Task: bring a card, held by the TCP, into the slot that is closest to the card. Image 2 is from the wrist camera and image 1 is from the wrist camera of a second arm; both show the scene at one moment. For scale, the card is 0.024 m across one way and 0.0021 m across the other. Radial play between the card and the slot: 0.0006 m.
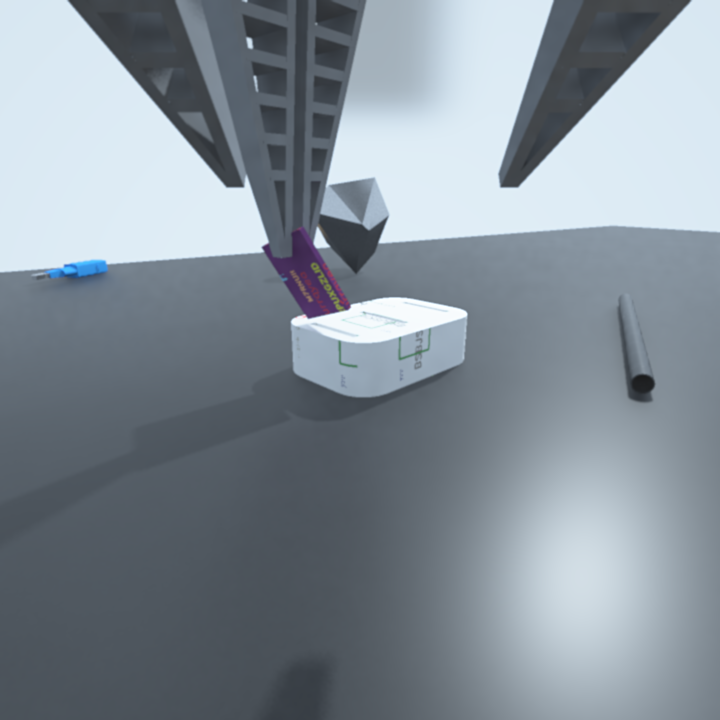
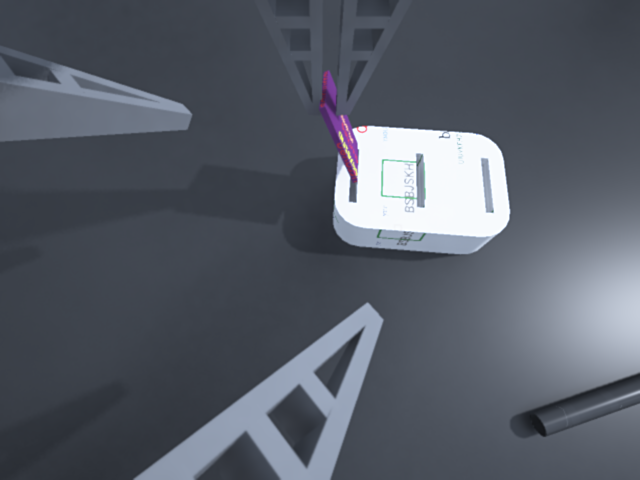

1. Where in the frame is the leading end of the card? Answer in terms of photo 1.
(329, 314)
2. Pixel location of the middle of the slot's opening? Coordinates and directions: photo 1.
(333, 329)
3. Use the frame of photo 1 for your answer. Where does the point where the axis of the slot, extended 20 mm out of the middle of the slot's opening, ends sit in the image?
(332, 274)
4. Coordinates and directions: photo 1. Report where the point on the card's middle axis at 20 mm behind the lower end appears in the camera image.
(299, 267)
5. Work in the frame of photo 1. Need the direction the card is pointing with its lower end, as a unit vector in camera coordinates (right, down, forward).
[0.49, 0.79, 0.37]
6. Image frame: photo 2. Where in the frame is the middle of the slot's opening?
(354, 174)
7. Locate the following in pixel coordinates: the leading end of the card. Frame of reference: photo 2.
(355, 162)
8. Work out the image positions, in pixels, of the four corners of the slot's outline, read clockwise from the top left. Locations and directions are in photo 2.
(351, 148), (359, 148), (356, 203), (348, 202)
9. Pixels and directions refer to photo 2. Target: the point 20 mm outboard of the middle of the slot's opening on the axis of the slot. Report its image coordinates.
(359, 143)
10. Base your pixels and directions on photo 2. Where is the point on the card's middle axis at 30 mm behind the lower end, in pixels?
(326, 93)
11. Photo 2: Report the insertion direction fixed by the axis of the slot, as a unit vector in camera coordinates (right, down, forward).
[0.00, 0.37, 0.93]
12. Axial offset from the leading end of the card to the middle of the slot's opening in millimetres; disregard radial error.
5.4 mm
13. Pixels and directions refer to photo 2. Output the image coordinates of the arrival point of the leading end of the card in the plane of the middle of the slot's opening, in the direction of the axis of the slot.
(354, 170)
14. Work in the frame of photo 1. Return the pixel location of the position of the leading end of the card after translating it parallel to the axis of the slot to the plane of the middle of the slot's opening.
(329, 328)
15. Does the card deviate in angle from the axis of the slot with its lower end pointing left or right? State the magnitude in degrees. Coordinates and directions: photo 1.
Right, 30°
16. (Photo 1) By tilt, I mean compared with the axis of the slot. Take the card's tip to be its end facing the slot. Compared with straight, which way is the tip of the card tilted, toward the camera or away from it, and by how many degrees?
Away from the camera, 4°
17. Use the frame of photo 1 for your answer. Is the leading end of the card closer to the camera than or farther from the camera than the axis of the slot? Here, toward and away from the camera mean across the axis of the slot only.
Farther
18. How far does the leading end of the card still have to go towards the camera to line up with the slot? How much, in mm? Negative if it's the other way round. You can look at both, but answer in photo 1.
+1.7
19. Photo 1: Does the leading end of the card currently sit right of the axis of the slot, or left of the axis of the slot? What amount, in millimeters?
Left, 1.5 mm
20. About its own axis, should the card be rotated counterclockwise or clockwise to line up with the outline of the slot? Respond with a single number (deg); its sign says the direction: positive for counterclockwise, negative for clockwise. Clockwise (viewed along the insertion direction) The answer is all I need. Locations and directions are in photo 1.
-5
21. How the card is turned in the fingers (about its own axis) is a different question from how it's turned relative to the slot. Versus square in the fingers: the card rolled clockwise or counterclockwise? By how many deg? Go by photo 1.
Clockwise, 4°
